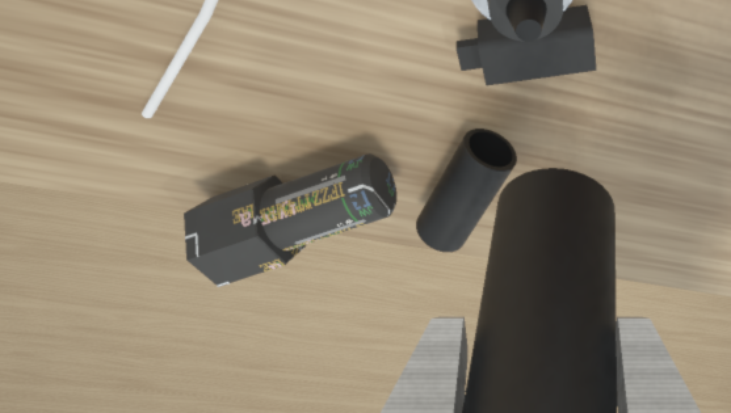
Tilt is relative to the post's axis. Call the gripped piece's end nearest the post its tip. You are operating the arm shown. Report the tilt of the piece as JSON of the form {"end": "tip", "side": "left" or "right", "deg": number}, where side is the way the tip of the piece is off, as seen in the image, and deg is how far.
{"end": "tip", "side": "right", "deg": 9}

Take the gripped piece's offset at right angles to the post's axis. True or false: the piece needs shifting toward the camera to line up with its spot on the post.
True

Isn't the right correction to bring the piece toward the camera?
Yes

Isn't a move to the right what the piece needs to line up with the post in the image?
No

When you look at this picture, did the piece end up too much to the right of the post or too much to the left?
right
